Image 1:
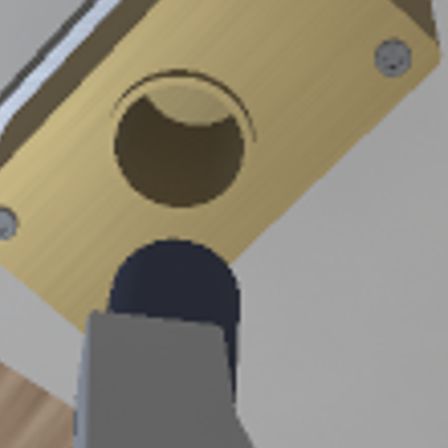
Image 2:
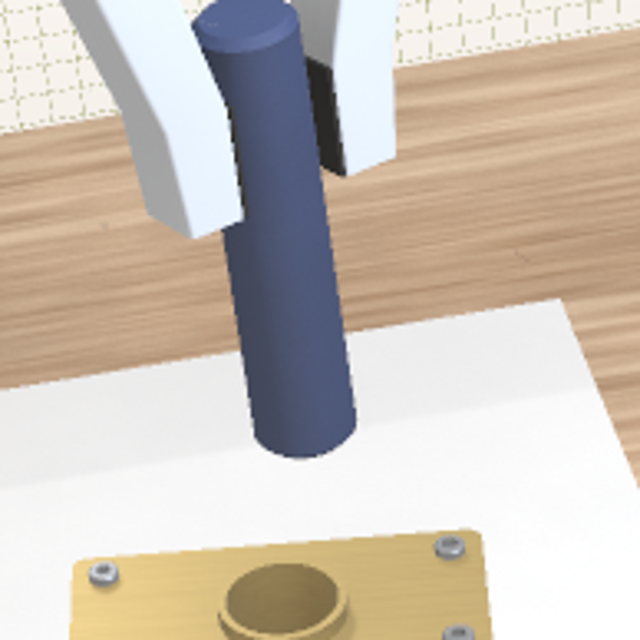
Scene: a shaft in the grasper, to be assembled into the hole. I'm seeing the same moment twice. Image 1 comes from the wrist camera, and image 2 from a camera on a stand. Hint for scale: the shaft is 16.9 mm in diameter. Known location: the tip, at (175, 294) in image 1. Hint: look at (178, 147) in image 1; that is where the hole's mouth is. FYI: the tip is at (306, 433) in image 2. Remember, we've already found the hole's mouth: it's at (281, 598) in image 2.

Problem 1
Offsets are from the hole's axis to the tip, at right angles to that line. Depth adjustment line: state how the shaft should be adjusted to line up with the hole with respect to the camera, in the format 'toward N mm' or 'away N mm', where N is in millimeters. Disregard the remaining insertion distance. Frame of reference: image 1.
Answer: toward 10 mm
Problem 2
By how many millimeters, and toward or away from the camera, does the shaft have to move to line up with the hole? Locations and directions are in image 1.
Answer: 10 mm toward the camera.
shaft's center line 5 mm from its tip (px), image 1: (173, 310)
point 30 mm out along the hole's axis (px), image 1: (159, 230)
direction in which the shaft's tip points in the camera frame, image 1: [0.08, -0.36, 0.93]
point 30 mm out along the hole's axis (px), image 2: (265, 449)
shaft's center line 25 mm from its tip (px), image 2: (287, 305)
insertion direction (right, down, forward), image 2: [0.12, 0.86, 0.49]
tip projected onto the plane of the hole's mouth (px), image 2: (320, 563)
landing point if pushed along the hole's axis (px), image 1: (191, 215)
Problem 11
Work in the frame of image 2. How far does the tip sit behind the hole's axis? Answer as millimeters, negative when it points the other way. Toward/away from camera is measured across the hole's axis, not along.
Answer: 8
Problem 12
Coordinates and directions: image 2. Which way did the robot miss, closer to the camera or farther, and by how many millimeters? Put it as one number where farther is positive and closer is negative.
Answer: +8 mm
